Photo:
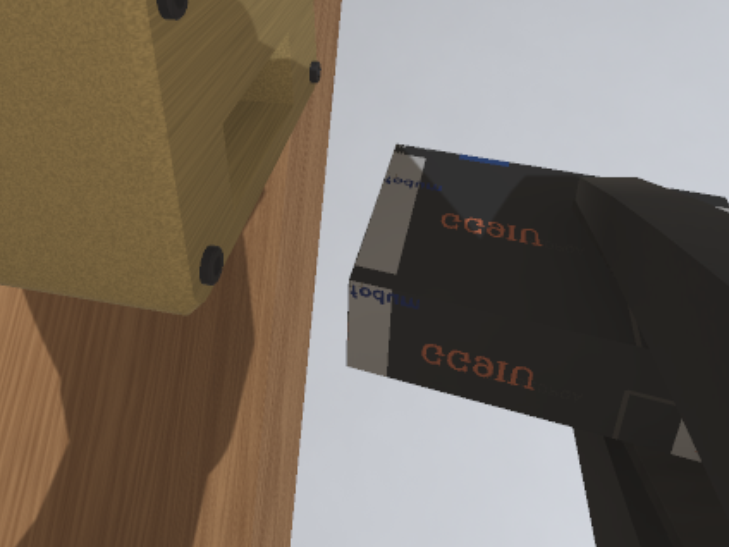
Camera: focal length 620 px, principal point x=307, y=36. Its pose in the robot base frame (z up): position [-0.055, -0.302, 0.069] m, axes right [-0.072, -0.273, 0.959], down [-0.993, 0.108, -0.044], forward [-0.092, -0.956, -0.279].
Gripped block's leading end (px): x=374, y=240
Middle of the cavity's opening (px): x=264, y=112
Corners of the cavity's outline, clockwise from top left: x=288, y=32, x=293, y=104, x=233, y=213, x=222, y=123
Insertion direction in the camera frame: [-0.97, -0.04, 0.24]
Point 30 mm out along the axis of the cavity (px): x=475, y=128
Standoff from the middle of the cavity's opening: 17.6 mm
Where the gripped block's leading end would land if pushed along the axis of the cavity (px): x=248, y=225
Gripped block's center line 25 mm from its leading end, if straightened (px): x=577, y=265

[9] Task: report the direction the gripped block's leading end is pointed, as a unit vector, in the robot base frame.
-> [0.15, -0.02, -0.99]

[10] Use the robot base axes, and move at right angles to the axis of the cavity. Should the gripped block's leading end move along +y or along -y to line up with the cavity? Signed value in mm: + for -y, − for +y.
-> 6.9

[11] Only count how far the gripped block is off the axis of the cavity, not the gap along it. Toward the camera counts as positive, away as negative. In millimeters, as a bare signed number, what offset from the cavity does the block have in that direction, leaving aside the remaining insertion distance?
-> 1.6

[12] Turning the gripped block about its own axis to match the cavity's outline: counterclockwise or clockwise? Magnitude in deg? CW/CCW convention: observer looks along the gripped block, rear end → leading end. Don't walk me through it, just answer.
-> Counterclockwise, 1°

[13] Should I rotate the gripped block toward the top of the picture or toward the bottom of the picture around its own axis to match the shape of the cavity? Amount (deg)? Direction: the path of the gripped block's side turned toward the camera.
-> Down, 1°

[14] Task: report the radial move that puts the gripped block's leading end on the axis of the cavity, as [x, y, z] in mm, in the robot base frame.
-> [14.4, -6.9, 1.1]

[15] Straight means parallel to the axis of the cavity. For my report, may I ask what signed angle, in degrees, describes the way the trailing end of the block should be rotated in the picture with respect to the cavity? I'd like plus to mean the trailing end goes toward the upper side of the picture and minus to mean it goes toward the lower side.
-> +4°

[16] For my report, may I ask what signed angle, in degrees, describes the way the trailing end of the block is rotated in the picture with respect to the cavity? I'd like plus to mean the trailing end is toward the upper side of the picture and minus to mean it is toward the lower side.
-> -4°

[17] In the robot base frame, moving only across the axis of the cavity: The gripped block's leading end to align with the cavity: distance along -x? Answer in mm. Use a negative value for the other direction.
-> -14.4

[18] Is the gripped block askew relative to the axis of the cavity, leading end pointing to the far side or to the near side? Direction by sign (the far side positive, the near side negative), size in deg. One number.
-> 1
